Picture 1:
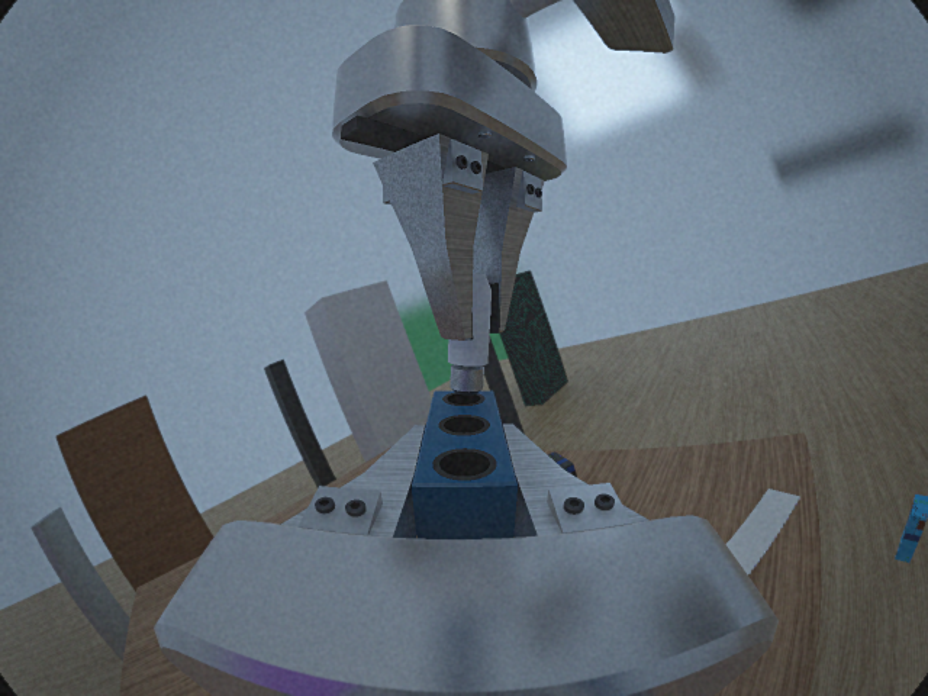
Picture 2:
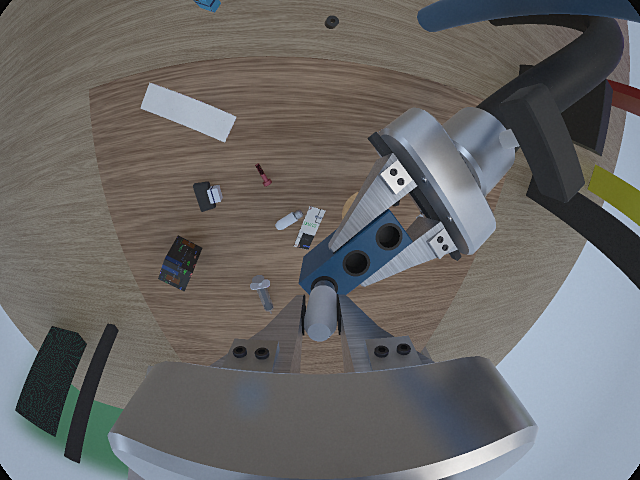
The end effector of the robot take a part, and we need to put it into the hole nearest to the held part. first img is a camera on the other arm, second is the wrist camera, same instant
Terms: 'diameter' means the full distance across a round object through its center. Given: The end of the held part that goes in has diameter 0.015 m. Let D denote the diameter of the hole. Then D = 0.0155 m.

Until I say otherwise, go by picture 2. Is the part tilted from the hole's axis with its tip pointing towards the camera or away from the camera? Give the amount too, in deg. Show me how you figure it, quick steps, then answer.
Tip at [324, 288]
50 mm back along its center line: [319, 329]
If it were straight, that would be at [326, 329]
The difference has a component of 1.0 px towards the camera
At about 1.53 px/mm, that's 1.0 / 1.53 = 0.7 mm
Its tail end leans asin(0.7 / 50) = 1° that way, so its tip points away from the camera
Final answer: 1 degree away
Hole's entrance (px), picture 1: [463, 398]
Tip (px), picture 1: [466, 392]
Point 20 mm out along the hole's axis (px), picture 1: [463, 356]
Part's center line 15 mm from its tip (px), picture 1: [467, 359]
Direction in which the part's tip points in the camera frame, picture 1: [-0.04, 0.99, 0.15]
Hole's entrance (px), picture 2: [324, 288]
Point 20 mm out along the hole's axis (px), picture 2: [325, 301]
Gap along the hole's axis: 3.6 mm
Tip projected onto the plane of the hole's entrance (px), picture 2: [324, 286]
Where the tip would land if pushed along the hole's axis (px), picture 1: [466, 399]
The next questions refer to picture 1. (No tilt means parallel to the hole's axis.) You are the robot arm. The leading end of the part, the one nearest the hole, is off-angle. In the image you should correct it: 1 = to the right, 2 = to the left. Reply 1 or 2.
1
